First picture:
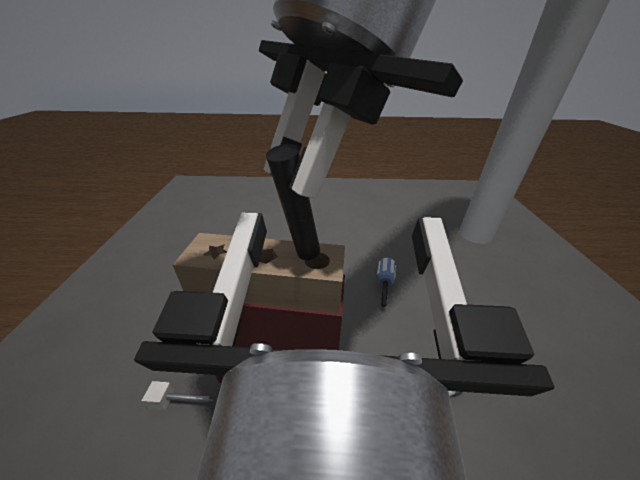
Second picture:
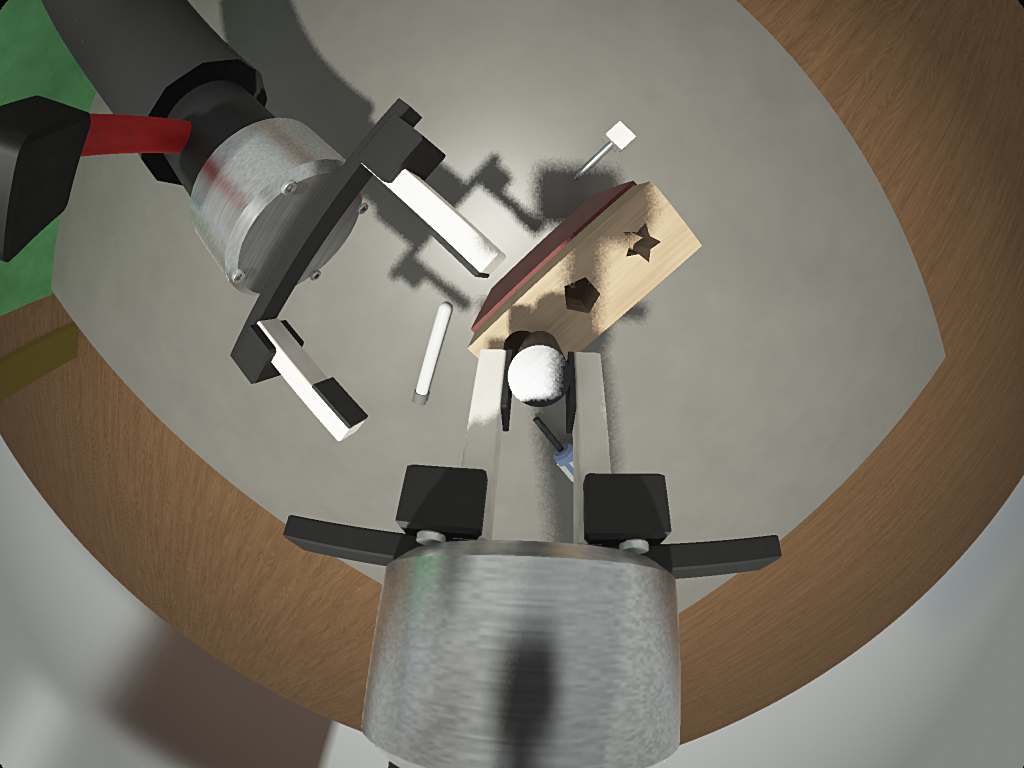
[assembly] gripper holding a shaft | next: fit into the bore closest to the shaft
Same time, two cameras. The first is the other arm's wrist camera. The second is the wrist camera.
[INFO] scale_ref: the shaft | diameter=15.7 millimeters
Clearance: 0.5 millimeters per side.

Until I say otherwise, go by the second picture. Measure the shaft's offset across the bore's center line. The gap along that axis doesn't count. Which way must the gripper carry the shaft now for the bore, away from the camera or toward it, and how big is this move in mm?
Away from the camera, 0.9 mm.
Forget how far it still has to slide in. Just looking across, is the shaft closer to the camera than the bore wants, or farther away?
closer
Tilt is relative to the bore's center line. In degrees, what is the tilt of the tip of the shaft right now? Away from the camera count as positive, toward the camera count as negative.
+13°
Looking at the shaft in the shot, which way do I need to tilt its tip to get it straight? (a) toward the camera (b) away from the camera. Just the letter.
a
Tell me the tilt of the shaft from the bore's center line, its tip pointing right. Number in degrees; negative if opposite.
2
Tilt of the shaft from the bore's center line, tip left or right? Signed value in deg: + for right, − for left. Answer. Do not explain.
2
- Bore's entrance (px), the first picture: (317, 260)
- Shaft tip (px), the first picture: (308, 250)
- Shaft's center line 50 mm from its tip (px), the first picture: (292, 189)
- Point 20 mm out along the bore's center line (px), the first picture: (317, 235)
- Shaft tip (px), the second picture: (540, 349)
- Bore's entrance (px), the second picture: (522, 348)
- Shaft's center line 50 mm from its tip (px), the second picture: (539, 365)
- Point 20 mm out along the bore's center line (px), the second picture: (521, 365)
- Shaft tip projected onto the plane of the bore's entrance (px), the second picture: (540, 346)
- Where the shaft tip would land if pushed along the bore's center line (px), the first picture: (308, 255)
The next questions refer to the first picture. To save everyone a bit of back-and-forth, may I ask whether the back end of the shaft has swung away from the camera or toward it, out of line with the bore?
Toward
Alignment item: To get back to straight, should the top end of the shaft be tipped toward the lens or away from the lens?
The top end should be tipped 10° away from the lens.
